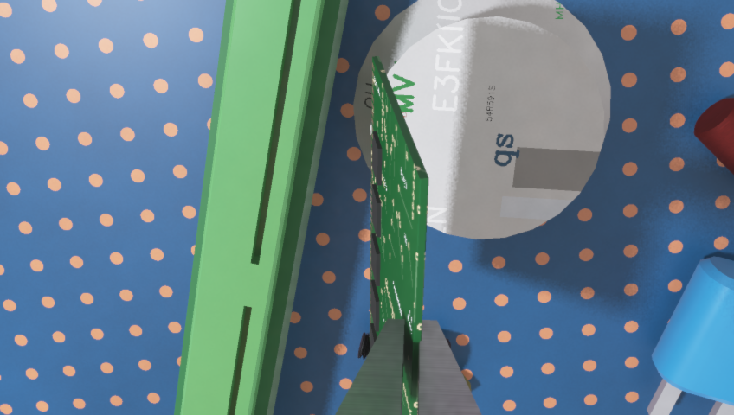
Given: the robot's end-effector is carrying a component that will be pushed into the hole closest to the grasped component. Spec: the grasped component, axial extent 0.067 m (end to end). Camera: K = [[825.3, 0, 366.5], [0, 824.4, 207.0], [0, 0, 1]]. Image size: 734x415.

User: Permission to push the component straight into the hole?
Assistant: Not yet. Swing the component's tail end 11° to the left and 3° toward the viewer, pivoting on its leading end. Roll it 11° clockwise, as seen from its tail end. Move the component 31.5 mm to the left and 8.9 mm toward the viewer. Then slide it straight in.
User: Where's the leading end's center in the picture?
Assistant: (373, 210)
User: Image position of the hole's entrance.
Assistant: (276, 127)
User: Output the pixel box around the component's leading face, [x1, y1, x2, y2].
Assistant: [369, 63, 378, 332]
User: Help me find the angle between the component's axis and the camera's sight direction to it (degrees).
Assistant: 29°
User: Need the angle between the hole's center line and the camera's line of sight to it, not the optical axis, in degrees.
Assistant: 19°
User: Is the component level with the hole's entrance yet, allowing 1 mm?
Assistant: no
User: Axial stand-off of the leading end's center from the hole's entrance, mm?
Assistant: 13.8 mm
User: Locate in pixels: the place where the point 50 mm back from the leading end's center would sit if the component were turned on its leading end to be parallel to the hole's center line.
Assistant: (361, 301)
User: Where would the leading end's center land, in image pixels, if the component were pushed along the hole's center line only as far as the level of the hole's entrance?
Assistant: (376, 191)
